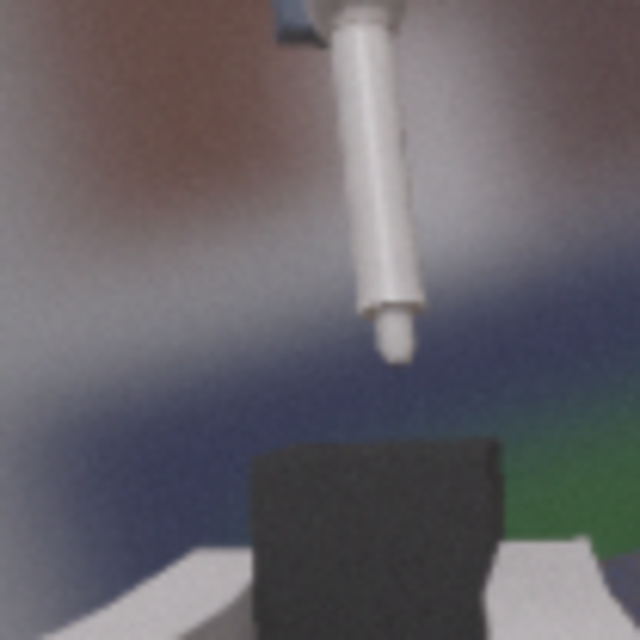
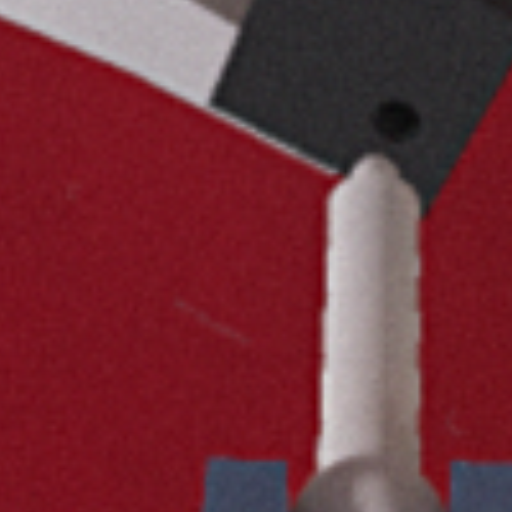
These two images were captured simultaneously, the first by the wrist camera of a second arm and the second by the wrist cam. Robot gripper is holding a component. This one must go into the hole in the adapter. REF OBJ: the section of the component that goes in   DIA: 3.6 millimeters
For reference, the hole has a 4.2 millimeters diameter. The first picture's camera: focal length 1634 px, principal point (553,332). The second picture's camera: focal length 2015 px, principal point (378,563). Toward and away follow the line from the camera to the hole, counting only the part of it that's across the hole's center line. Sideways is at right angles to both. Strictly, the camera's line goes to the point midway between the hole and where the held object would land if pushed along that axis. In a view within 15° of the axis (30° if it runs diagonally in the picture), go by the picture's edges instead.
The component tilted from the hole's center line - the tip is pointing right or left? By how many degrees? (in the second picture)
14 degrees left
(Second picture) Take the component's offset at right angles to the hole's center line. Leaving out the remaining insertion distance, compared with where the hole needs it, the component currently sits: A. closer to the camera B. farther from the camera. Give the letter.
A
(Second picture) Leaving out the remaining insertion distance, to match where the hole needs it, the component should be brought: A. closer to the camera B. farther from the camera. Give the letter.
B
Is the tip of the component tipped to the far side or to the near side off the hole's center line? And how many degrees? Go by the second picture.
6 degrees to the far side
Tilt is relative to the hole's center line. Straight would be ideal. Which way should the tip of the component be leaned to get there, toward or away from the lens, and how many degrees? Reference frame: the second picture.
Toward the lens, 6°
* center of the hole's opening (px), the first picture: (418,443)
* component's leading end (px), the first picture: (398,363)
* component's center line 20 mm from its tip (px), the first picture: (377,176)
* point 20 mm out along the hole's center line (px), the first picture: (411,242)
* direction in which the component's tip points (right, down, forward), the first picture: [0.14, 0.96, -0.26]
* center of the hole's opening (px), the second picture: (397,123)
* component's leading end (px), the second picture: (374,166)
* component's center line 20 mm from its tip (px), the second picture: (371,335)
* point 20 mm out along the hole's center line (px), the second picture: (325,276)
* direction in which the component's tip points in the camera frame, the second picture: [0.01, -0.74, 0.67]
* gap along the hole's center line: 8 mm
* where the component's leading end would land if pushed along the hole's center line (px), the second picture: (402,107)
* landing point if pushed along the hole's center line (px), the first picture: (401,443)
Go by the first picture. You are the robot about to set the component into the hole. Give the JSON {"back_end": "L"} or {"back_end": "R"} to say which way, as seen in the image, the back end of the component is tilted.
{"back_end": "L"}
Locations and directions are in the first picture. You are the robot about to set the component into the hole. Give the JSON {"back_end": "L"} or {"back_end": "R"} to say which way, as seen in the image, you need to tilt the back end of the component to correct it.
{"back_end": "R"}
